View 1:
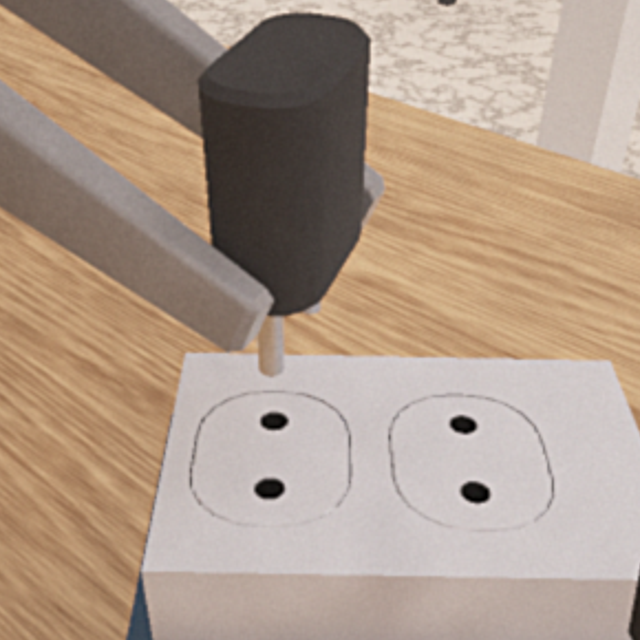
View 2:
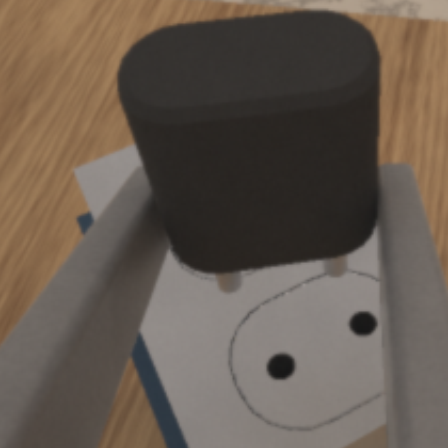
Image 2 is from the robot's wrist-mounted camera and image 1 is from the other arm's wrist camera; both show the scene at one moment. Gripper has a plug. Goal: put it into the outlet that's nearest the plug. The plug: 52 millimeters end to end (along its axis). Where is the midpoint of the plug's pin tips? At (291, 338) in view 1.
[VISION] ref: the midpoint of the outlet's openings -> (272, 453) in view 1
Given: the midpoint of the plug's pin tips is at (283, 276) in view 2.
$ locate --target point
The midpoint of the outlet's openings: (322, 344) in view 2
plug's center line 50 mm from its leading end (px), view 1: (288, 61)
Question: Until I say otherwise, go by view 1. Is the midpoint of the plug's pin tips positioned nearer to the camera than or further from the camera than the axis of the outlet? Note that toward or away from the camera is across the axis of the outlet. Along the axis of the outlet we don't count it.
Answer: further
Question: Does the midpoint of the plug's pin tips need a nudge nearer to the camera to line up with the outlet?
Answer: yes
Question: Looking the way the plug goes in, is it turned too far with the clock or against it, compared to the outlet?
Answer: With it
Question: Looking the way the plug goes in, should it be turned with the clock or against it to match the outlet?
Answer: Against it
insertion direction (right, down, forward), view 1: [-0.02, 0.77, 0.64]
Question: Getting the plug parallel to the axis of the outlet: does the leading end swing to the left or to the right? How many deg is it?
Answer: left, 1°
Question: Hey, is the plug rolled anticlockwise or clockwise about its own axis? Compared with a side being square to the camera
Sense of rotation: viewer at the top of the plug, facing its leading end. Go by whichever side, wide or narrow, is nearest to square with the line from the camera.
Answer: clockwise
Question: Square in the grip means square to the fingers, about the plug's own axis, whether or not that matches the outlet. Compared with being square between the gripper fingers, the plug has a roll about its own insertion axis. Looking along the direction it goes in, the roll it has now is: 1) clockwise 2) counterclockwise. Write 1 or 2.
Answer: 2
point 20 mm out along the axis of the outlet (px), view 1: (270, 372)
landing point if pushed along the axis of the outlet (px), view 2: (298, 339)
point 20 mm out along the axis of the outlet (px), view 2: (314, 295)
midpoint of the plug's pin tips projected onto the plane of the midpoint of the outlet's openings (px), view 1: (291, 440)
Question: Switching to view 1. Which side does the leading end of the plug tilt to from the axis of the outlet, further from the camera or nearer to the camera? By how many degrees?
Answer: further, 2°
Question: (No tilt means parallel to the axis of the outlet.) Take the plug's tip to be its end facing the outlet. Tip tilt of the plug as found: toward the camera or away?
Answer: As found, the tip is tilted 2° away from the camera.
